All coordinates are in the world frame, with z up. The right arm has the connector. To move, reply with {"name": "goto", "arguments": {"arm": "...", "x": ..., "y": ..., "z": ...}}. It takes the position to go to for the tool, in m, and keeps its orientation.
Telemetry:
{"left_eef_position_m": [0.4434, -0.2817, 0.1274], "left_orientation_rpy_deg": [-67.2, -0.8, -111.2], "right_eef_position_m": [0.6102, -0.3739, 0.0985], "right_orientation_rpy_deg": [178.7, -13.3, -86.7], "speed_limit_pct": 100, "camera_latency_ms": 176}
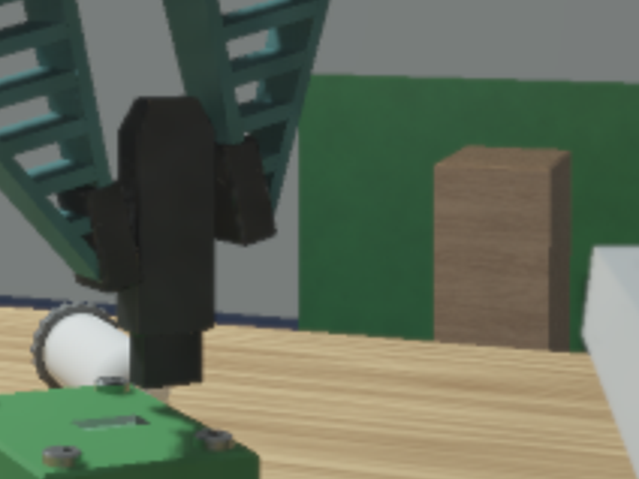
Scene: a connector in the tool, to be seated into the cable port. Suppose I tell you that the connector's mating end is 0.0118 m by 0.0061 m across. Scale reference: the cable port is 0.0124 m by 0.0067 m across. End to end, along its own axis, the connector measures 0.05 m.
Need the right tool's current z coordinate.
0.0985 m
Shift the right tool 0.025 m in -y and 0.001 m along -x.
{"name": "goto", "arguments": {"arm": "right", "x": 0.6092, "y": -0.3989, "z": 0.0985}}
